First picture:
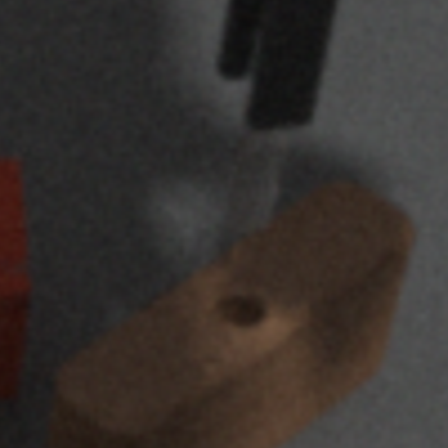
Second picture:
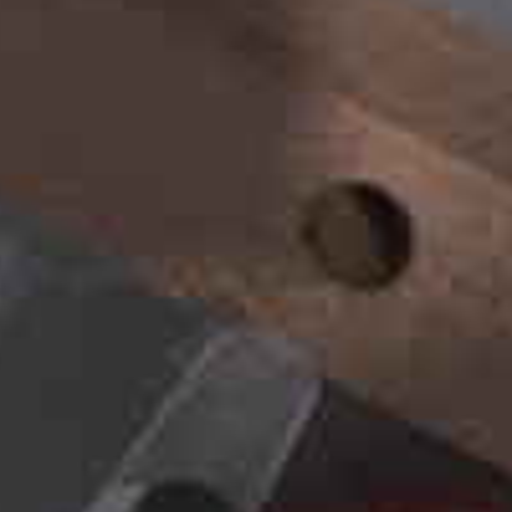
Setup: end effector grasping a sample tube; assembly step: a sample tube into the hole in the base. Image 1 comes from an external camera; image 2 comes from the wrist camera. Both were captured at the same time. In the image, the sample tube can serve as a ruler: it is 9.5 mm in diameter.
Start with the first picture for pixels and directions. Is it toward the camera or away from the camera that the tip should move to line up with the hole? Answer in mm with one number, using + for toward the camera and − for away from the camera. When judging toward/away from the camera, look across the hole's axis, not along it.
3.1
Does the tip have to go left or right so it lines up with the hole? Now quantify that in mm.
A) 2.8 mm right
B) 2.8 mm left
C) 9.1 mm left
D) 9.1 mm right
A
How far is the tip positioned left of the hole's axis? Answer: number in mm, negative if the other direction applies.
2.8
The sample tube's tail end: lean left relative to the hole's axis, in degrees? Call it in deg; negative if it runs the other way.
0.0
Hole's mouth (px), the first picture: (241, 308)
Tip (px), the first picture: (245, 219)
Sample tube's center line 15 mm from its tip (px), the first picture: (256, 163)
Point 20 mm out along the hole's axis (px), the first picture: (256, 238)
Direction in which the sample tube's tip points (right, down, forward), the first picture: [-0.06, 0.71, 0.70]
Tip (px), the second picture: (260, 374)
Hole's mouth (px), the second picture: (354, 240)
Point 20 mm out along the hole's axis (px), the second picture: (298, 330)
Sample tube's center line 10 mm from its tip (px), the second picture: (224, 433)
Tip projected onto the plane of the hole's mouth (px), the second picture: (325, 272)
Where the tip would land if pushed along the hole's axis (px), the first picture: (230, 296)
